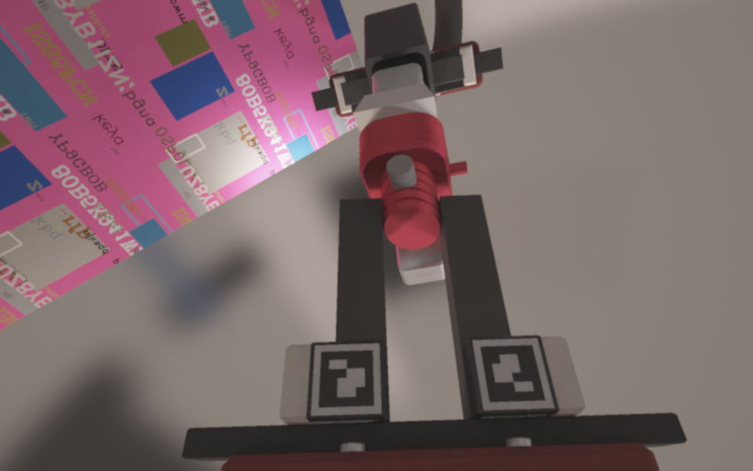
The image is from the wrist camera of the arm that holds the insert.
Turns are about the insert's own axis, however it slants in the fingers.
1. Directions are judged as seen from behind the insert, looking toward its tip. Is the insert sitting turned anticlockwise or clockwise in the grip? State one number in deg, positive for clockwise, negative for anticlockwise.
-11.8

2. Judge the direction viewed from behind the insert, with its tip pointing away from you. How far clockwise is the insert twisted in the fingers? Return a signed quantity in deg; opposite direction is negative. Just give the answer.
-11.8
